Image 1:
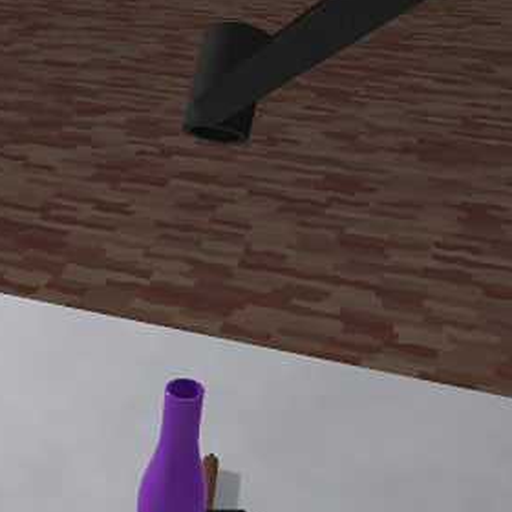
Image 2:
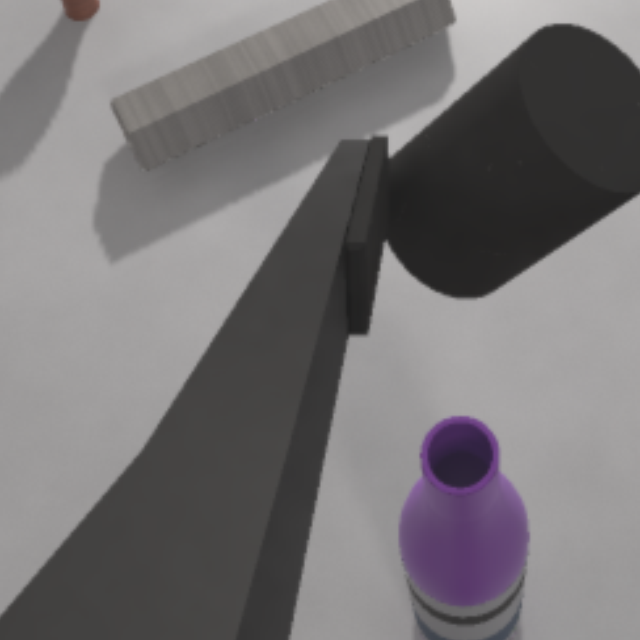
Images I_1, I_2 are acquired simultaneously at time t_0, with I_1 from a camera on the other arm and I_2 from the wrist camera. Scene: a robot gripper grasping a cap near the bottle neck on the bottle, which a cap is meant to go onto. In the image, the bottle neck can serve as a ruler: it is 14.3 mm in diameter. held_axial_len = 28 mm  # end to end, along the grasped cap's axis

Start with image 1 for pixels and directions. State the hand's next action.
Tilt the cap's tail end 6.9° to the left and 34.3° toward the viewer, pivoting on its lower end. Then slide it straight on.
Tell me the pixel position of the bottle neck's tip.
(184, 389)
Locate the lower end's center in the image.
(214, 134)
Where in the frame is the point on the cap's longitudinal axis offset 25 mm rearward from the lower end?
(235, 47)
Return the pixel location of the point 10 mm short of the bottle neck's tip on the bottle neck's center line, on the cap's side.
(187, 366)
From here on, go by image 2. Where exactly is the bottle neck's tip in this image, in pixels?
(460, 454)
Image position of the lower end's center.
(446, 220)
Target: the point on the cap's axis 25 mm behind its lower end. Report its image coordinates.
(577, 120)
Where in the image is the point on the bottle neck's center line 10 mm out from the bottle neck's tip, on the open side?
(459, 437)
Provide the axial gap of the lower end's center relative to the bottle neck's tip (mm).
93.8 mm
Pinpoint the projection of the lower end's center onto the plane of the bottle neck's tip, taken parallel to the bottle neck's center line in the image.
(459, 455)
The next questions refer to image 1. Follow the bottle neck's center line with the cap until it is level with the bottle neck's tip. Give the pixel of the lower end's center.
(185, 389)
